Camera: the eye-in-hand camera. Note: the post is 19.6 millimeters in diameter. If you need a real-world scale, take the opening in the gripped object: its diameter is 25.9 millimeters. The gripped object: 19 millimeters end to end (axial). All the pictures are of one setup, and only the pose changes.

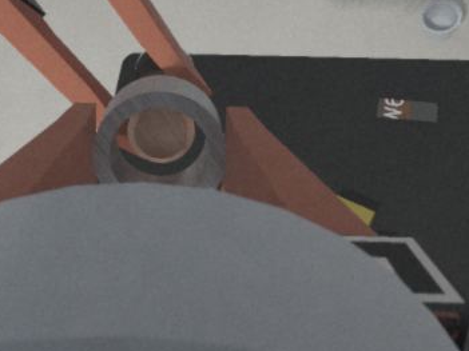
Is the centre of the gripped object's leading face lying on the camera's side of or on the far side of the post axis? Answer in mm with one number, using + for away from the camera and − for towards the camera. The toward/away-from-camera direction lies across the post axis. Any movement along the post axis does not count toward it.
0
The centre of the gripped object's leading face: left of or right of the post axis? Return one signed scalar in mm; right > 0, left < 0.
0
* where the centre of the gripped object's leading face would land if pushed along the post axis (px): (161,133)
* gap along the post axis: 1 mm

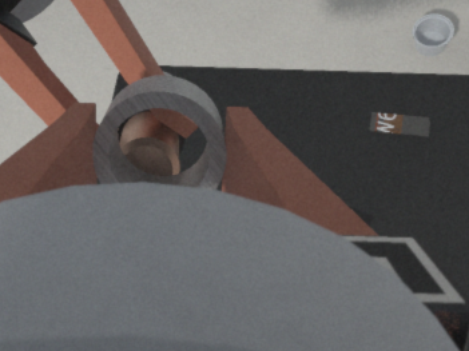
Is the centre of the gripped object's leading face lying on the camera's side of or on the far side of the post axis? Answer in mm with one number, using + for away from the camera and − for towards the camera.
-12
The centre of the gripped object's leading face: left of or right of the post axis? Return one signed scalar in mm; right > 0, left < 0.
4
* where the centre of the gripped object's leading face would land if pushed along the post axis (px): (162,133)
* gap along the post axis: 1 mm

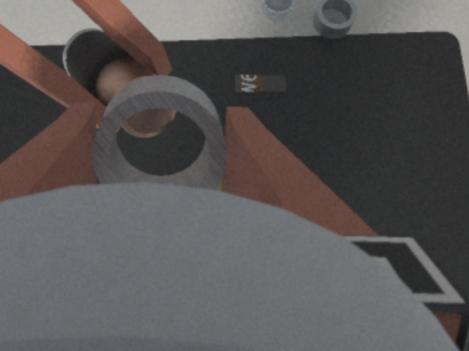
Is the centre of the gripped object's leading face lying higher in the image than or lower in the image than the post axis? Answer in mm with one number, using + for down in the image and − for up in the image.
4
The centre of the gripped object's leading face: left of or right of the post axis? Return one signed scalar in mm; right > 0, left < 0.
0
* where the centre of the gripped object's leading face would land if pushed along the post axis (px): (148,121)
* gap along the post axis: 13 mm

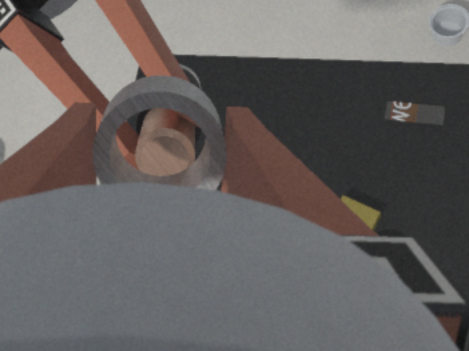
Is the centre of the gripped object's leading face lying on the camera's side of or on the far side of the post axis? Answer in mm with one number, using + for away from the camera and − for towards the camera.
-15
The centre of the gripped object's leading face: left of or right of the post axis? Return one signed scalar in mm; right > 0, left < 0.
-2
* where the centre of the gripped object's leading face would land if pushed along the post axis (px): (164,115)
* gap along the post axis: 18 mm

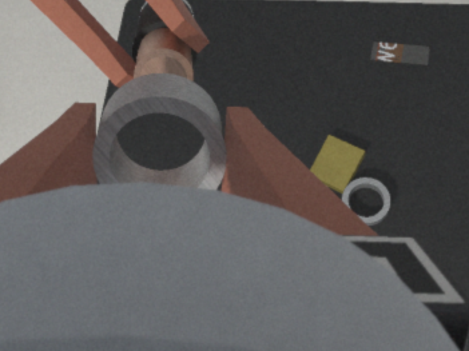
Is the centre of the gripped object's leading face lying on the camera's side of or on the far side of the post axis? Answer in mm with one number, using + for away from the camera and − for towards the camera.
6
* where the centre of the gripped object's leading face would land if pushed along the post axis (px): (162,96)
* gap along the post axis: 28 mm

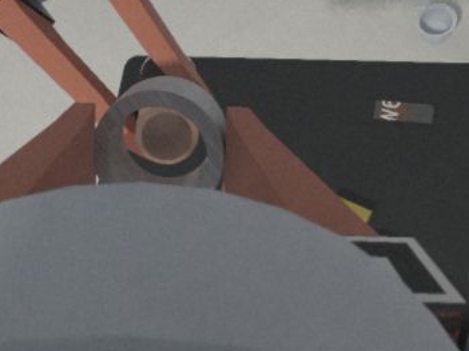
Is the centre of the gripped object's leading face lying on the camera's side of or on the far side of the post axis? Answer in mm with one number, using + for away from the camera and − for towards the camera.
-4
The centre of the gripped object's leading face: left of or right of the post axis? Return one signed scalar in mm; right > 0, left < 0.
0
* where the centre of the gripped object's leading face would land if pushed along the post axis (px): (167,124)
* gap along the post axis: 11 mm

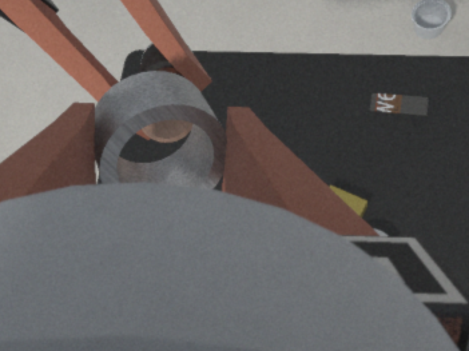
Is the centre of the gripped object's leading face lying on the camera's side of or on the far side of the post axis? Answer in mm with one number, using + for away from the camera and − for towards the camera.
-3
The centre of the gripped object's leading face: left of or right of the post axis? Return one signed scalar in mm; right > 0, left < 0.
-5
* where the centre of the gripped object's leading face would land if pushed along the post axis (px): (152,104)
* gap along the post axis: 23 mm
